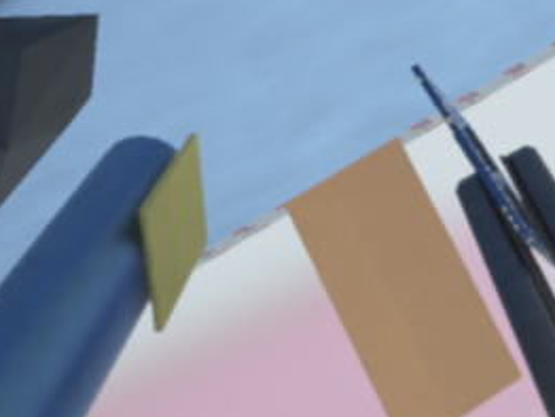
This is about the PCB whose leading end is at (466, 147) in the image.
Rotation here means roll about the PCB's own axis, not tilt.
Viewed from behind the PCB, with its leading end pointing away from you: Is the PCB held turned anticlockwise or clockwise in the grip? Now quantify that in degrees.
Clockwise, 5.7°
